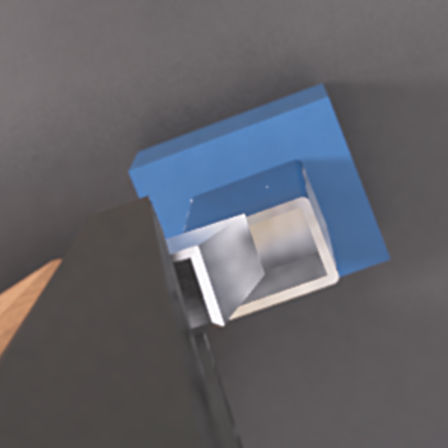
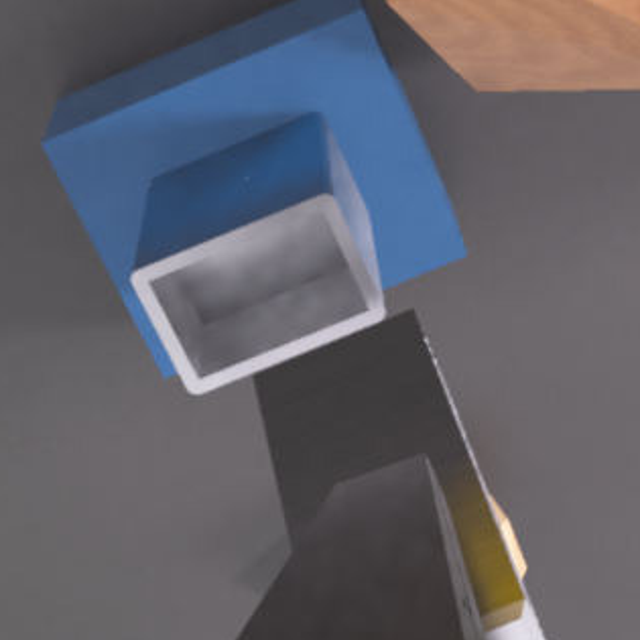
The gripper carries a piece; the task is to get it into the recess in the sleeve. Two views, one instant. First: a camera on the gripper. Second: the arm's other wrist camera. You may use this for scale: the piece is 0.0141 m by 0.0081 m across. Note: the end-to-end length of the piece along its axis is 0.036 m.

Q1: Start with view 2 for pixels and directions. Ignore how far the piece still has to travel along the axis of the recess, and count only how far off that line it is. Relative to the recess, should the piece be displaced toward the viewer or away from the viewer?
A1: Toward the viewer

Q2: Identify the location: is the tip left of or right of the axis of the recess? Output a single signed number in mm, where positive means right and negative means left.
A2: 7.1

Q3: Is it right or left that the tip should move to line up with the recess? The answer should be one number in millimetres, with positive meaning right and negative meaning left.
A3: -7.1

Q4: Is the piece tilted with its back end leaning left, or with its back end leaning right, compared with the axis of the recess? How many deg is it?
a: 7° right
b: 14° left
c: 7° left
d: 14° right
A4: a

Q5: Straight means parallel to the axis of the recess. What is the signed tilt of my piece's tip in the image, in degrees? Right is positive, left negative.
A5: -7°

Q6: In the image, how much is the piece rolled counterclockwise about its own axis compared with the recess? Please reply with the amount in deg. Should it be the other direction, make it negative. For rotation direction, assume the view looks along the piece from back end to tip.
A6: -1

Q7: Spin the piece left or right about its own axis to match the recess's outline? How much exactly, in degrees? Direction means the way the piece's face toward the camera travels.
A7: 1° left

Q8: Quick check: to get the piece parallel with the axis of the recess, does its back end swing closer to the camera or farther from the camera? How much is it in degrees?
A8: 10° closer

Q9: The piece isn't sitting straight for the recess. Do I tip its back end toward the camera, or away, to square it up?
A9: Toward

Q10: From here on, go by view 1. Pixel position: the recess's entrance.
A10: (259, 261)

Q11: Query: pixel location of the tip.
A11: (204, 259)

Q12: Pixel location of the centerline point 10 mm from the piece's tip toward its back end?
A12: (190, 270)

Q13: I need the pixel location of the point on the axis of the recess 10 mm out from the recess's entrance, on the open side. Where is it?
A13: (259, 284)

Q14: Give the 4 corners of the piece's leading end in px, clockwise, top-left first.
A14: (151, 249), (241, 220), (258, 269), (167, 297)

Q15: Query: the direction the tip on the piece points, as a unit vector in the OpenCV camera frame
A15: [0.22, 0.04, 0.98]

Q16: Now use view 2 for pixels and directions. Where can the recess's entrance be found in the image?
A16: (259, 296)

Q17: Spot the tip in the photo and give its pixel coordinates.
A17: (348, 372)

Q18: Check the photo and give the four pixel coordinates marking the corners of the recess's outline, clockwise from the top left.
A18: (147, 281), (323, 209), (369, 310), (198, 380)

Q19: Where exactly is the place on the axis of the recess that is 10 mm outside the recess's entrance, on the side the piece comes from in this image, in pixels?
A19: (259, 344)

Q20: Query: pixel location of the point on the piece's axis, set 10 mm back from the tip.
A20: (370, 445)

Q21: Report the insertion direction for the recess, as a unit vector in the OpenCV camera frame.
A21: [-0.10, -0.37, 0.92]

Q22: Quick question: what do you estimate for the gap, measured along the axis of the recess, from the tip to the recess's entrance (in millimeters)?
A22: 9.5

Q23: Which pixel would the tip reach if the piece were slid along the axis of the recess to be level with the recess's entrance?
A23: (342, 324)

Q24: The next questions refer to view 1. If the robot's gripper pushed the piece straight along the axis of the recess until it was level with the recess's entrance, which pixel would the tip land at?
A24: (207, 238)
